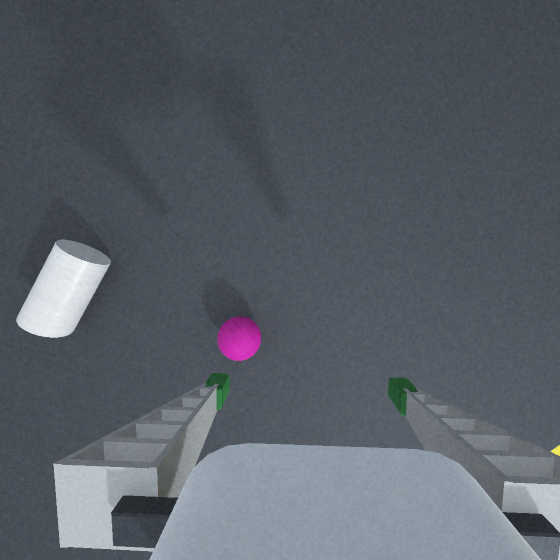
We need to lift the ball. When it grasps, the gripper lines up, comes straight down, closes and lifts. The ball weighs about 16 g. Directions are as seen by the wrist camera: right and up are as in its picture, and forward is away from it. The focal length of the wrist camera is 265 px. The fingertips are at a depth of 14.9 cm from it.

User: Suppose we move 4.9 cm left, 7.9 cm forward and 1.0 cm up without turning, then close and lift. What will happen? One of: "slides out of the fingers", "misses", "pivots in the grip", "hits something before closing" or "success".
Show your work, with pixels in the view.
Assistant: Open fingertips: [190, 336] and [293, 338]
Their height above the table: 1.6 cm
Way in: clear.
The fingers overlap it by 2.1 cm from their tips.
Width at the pads: 3.6 cm
Once gripped, the pads press on it head-on.
Weight: about 16 g
Center of mass: [239, 338], 0.0 cm horizontally from the middle of where it's gripped
The pads can hold that.
Answer: success

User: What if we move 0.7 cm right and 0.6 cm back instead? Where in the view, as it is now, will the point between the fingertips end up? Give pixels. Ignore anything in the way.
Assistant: [322, 388]

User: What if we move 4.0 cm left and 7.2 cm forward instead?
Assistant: [250, 350]
